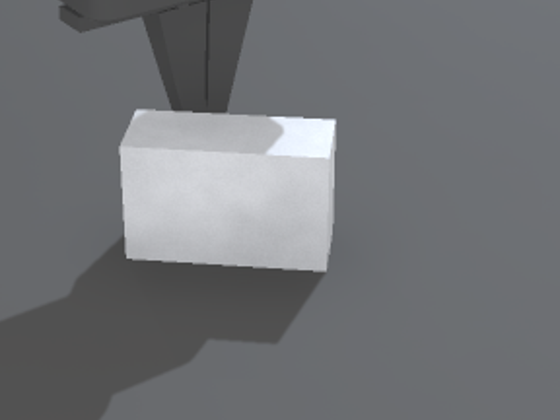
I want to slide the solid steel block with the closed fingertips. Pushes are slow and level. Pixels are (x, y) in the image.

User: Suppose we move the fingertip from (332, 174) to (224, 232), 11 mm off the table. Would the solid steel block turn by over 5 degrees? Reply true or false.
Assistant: true
